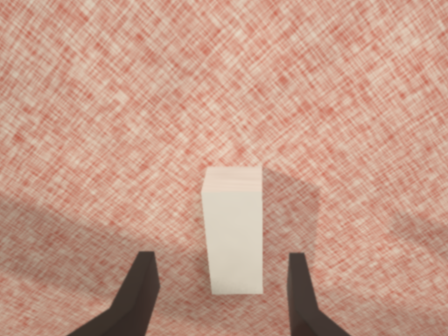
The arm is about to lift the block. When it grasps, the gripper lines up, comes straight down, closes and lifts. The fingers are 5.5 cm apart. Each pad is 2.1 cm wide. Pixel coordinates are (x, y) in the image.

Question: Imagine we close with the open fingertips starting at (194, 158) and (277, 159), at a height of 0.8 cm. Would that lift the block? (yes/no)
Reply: no
